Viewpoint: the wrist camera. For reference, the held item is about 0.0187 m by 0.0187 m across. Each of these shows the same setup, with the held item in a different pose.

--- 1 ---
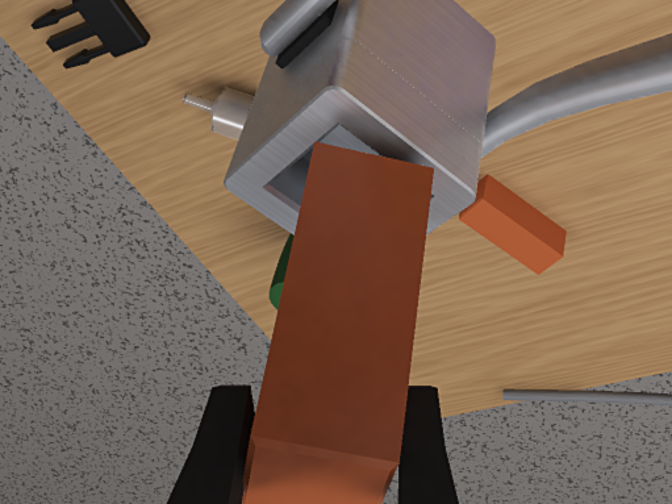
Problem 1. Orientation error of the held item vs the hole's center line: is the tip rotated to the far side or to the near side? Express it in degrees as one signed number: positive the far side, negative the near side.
-3
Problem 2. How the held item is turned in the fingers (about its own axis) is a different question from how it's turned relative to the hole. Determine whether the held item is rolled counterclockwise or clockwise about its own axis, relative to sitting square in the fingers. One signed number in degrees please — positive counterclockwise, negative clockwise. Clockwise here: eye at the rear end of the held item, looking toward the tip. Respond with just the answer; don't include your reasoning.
-12
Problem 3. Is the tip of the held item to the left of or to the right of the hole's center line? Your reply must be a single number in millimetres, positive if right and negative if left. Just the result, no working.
3
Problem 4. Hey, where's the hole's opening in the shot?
[347, 191]
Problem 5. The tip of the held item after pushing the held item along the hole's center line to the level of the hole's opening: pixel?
[368, 175]
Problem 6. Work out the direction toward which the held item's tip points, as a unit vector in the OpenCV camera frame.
[0.08, -0.80, 0.60]

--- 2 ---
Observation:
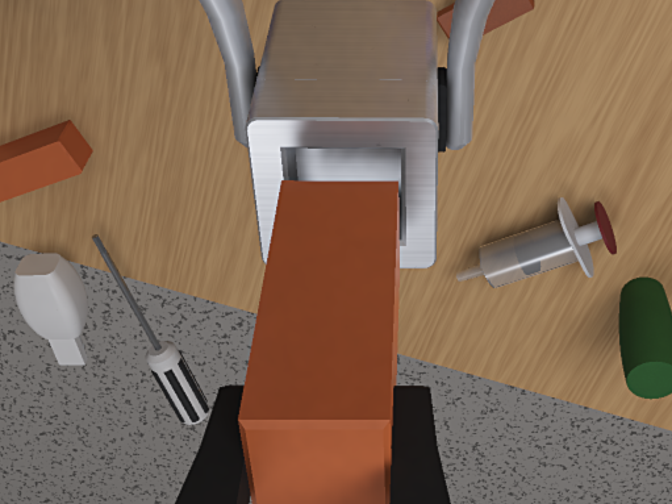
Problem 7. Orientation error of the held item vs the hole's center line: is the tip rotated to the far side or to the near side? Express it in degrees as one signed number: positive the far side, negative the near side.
0
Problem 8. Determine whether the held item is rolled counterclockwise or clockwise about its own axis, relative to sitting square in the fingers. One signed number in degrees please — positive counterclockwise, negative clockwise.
0
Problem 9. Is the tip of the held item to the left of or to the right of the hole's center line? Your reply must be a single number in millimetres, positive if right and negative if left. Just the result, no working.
0
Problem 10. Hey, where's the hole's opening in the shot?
[345, 198]
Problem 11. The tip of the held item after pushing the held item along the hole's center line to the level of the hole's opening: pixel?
[345, 198]
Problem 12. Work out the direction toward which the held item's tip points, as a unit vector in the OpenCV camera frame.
[-0.01, -0.66, 0.75]

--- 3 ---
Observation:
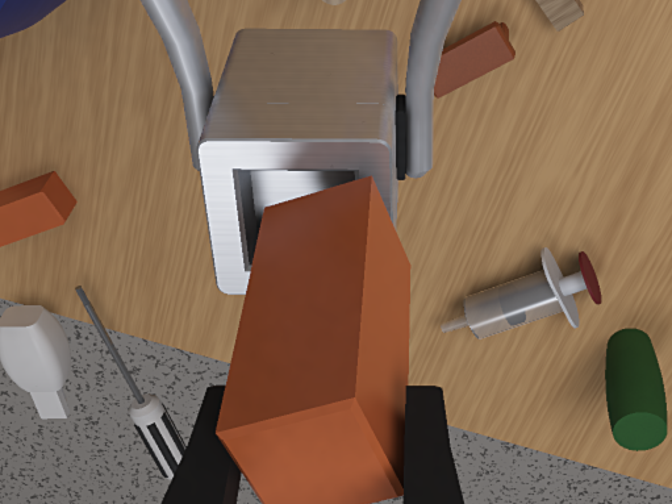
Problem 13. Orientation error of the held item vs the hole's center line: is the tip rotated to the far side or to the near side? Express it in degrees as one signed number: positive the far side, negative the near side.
-1
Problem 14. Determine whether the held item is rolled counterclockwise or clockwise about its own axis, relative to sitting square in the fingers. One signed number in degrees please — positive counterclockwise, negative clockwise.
19
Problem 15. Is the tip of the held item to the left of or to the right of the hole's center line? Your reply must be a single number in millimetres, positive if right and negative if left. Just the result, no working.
7
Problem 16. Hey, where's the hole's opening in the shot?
[299, 222]
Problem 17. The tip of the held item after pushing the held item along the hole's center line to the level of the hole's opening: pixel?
[340, 224]
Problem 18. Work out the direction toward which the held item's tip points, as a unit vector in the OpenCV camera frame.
[-0.01, -0.62, 0.78]
